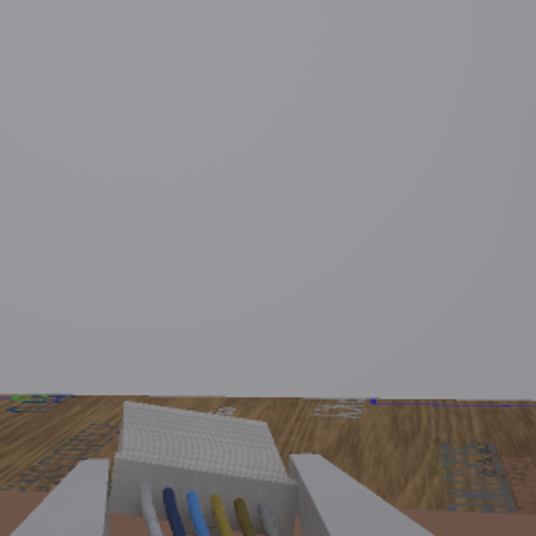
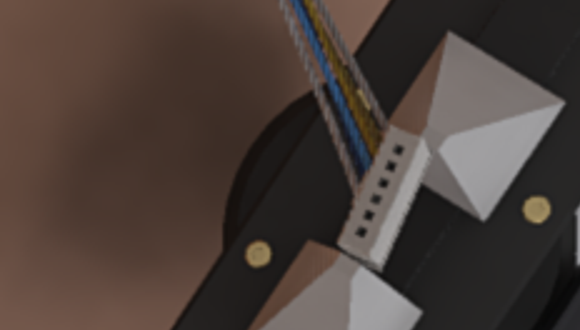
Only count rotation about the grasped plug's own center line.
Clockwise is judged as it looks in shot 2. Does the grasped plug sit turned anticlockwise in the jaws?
yes

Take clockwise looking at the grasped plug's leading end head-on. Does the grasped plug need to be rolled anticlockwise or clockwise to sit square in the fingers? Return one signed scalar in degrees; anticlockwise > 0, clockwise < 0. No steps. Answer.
-10

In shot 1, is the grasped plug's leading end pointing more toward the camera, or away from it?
away
